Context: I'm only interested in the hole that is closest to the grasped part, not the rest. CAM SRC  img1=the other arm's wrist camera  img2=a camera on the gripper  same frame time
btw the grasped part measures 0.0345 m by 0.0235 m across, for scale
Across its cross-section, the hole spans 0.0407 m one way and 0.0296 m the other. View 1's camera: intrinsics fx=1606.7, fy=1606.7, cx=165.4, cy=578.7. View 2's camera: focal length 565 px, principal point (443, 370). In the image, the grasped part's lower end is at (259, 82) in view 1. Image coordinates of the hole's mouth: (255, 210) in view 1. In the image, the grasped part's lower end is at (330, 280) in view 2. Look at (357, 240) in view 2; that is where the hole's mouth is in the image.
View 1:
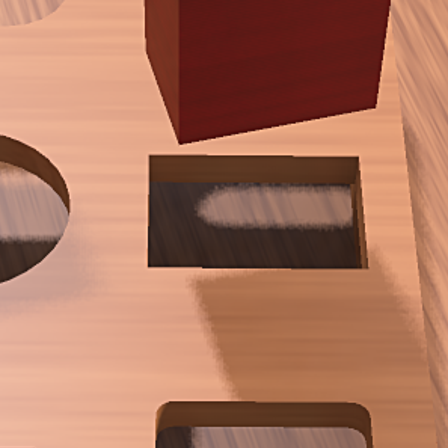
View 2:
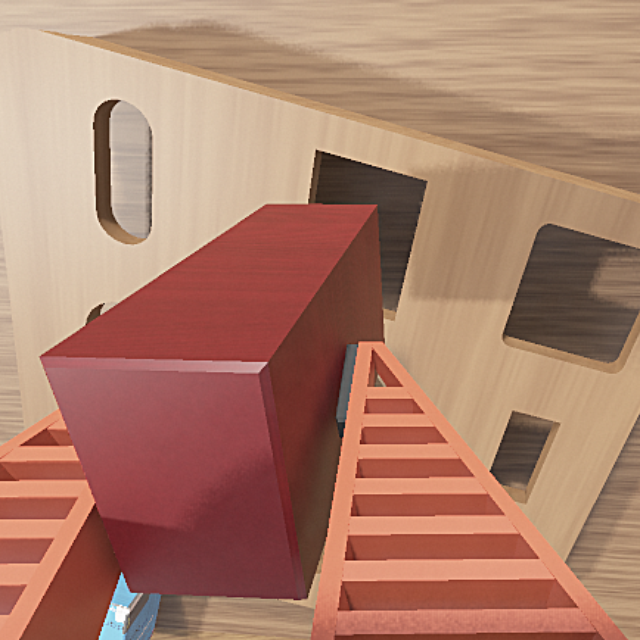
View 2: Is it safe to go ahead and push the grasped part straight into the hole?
Not yet. Roll the grasped part 14 degrees clockwise, as seen from its back end. Then guide it straight in.
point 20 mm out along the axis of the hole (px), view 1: (262, 128)
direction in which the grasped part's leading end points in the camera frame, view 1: [0.01, 0.51, 0.86]
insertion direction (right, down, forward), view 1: [-0.01, 0.54, 0.84]
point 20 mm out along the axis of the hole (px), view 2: (339, 261)
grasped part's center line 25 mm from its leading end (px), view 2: (300, 326)
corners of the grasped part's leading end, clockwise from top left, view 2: (272, 206), (374, 207), (382, 347), (292, 344)
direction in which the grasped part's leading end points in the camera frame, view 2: [0.05, -0.48, 0.88]
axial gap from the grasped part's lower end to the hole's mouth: 30.7 mm
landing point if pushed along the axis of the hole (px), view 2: (359, 245)
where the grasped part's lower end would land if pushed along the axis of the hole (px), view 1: (249, 213)
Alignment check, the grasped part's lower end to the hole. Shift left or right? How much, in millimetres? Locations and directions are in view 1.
right, 1.1 mm
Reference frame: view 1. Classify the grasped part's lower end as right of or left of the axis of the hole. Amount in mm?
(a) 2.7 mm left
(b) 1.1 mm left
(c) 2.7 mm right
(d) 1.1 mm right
b
